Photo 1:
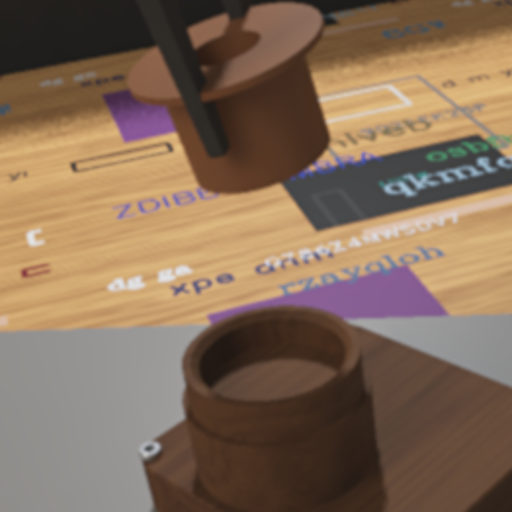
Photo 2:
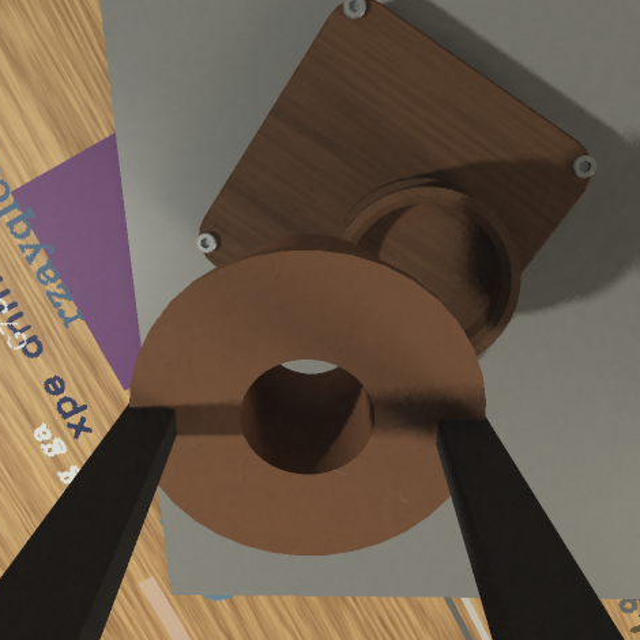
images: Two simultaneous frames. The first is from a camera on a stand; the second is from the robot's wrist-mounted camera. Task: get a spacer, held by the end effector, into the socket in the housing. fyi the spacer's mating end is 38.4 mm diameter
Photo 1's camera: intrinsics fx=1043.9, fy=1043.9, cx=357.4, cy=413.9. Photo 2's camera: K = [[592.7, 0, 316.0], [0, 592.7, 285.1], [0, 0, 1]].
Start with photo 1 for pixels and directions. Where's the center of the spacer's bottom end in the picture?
[262, 156]

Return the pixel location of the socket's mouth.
[271, 352]

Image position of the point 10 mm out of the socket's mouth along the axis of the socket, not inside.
[266, 321]

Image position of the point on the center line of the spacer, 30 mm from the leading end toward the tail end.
[224, 51]

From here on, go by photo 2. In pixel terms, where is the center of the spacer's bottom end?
[310, 329]

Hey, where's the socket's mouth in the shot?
[424, 281]

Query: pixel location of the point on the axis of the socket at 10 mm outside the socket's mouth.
[427, 289]

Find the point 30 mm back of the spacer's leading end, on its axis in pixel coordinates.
[307, 416]

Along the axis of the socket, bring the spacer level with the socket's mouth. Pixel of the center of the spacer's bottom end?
[327, 284]

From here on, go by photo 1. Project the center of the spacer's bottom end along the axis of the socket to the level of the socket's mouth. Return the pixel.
[284, 303]

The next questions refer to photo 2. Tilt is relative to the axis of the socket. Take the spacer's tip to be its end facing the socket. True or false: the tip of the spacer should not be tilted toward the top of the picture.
True

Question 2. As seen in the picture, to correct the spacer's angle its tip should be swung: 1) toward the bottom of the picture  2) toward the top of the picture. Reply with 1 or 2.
1

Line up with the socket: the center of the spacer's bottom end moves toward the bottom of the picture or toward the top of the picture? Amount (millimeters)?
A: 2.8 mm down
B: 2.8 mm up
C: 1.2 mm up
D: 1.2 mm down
C

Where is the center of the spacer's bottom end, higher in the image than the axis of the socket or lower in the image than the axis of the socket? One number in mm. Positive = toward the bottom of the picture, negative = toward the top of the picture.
1.2

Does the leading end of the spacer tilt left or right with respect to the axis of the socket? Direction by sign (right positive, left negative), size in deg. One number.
-4.7

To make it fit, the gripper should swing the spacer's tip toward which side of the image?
Right

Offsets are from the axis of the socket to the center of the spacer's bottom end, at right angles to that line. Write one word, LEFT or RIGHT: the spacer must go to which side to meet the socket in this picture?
RIGHT

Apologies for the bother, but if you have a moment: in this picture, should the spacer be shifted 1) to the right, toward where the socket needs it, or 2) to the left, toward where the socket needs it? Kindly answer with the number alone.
1
